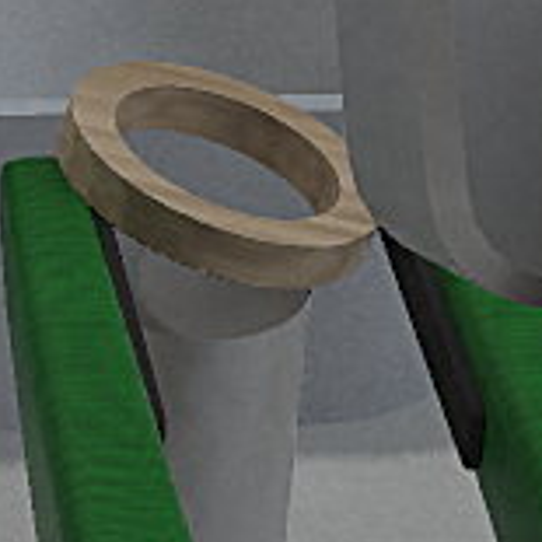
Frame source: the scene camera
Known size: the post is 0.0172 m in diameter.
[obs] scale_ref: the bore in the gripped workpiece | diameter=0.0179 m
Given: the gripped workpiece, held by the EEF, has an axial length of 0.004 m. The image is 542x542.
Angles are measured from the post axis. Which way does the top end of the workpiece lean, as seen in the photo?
Right

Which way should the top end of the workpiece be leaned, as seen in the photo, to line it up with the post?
Left

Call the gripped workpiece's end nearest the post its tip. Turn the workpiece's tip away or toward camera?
away

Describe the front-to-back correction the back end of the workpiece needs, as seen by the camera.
Leaning toward the camera
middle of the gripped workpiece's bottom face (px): (209, 196)
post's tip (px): (196, 275)
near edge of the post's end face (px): (191, 339)
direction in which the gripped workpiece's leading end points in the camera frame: [-0.28, 0.85, 0.44]
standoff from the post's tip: 7 mm
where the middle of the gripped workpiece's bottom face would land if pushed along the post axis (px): (202, 271)
